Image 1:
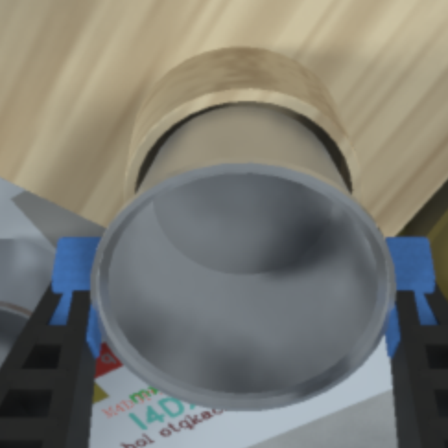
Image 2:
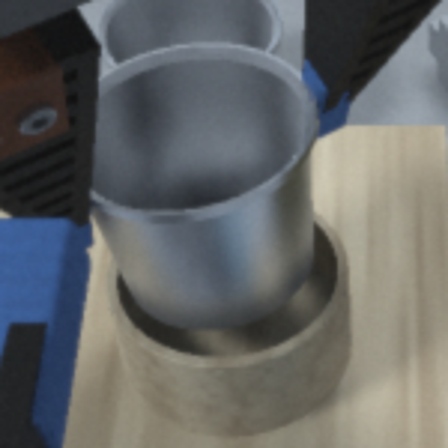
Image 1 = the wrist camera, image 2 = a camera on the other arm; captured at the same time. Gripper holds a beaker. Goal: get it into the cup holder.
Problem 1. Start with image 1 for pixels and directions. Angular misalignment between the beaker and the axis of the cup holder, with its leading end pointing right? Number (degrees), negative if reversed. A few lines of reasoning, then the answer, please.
Leading end at (243, 197)
30 mm back along its center line: (243, 280)
If it were straight, that would be at (252, 288)
The difference has a component of 8.3 px left
At about 6.01 px/mm, that's 8.3 / 6.01 = 1.4 mm
Its back end leans asin(1.4 / 30) = 3° that way, so its leading end points right
Final answer: 3
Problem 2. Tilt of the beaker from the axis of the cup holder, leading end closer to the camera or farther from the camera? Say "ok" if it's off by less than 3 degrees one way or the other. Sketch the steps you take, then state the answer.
If it were straight, the beaker would be seen about 31° from end-on
It's seen about 27° from end-on
Its back end leans 31 - 27 = 4° closer to the camera, so its leading end points farther from the camera
Final answer: Farther
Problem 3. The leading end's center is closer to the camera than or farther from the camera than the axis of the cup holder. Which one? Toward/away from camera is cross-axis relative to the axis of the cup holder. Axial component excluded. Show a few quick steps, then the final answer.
Image 1: leading end at (243, 197), cup holder at (244, 203)
Image 2: leading end at (220, 259), cup holder at (228, 271)
Let g be the gap along the axis, d the offset away from image 1's camera, and s the offset to the right in image 1
s ≈ -0.1 mm
In image 1 it looks -1.3 mm out along the axis: 0.52 g + 0.85 d = -1.3
In image 2 it looks 2.7 mm out along the axis: 0.68 g - 0.65 d + 0.35 s = 2.7
Solving: g = 1.6 mm, d = -2.5 mm
Final answer: Closer
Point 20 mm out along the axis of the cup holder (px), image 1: (249, 260)
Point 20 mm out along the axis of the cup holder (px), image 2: (218, 201)
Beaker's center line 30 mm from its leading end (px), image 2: (193, 148)
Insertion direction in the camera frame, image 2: [-0.02, 0.66, 0.75]
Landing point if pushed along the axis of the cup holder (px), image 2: (221, 265)
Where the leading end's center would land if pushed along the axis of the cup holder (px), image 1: (242, 193)
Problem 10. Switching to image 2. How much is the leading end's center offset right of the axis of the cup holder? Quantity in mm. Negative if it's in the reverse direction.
-1.2
